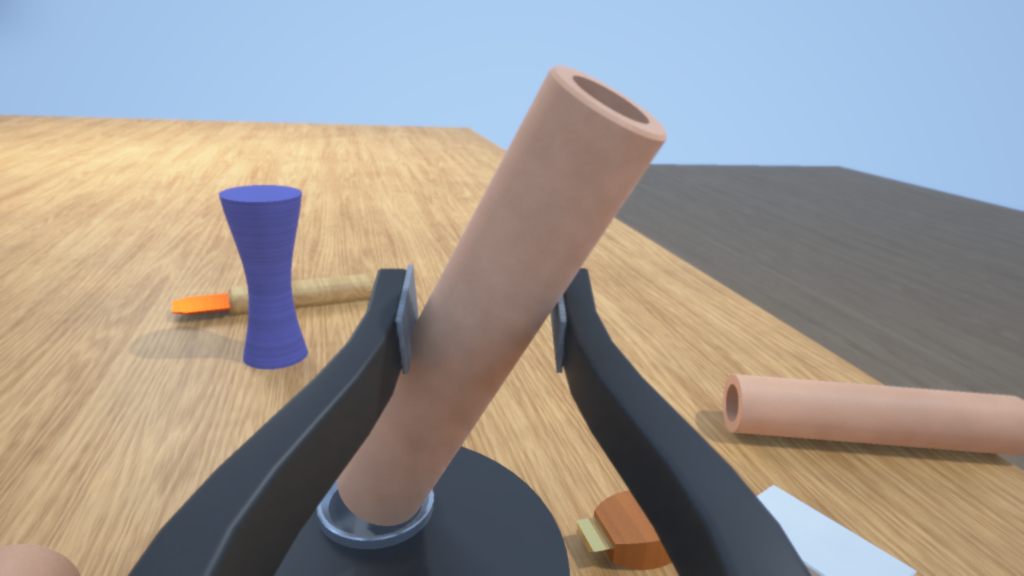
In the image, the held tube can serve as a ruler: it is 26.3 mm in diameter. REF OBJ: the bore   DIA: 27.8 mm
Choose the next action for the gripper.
Swing the held tube's upper end 21 deg to the left and 17 deg further from the camera, pivoting on its bottom. Move the held tube 2 mm to the left and 3 mm further from the camera. Then guide it straight in.
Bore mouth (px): (376, 496)
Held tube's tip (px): (381, 484)
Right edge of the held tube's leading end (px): (422, 490)
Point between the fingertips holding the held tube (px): (484, 290)
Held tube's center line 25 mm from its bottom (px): (413, 431)
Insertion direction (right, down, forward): [-0.06, 0.93, 0.36]
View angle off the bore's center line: 50 deg
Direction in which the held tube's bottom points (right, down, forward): [-0.46, 0.75, 0.48]
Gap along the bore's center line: 6 mm
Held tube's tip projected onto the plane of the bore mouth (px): (381, 502)
